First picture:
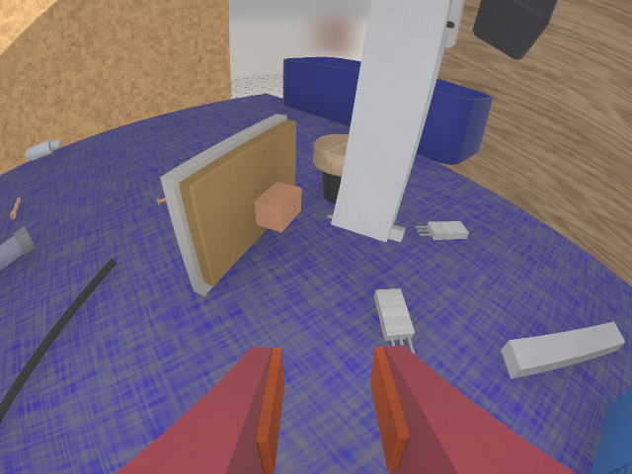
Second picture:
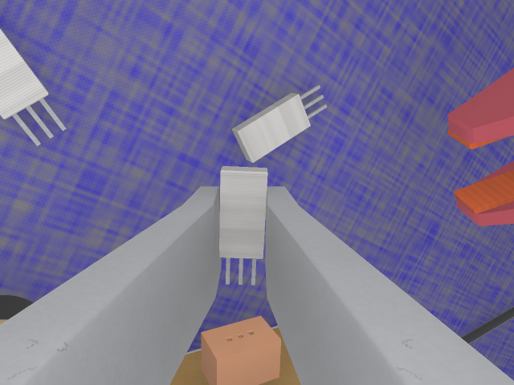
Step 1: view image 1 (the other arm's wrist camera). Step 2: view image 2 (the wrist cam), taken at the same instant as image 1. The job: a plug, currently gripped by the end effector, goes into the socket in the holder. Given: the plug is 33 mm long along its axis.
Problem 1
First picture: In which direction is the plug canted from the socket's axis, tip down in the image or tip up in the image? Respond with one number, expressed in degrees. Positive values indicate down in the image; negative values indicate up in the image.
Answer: +1.4
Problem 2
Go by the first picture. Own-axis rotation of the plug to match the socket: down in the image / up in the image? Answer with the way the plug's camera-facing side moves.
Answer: down
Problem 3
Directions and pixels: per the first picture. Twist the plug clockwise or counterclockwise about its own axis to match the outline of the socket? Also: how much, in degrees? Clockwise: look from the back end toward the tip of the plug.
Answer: counterclockwise, 26.6°
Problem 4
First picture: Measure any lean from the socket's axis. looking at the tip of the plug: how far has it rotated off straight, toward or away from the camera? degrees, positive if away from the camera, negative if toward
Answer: +1.5°
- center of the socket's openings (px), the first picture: (291, 209)
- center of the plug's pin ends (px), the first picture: (330, 215)
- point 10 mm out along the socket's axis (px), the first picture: (311, 215)
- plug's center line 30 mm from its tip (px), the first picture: (397, 233)
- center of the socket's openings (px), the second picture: (240, 335)
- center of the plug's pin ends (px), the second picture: (240, 283)
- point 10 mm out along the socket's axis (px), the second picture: (240, 306)
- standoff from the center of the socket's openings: 18.5 mm
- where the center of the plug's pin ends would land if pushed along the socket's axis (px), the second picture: (239, 340)
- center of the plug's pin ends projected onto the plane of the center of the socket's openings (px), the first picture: (292, 204)
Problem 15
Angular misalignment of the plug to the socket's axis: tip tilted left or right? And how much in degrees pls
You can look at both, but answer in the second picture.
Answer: left, 1.2°
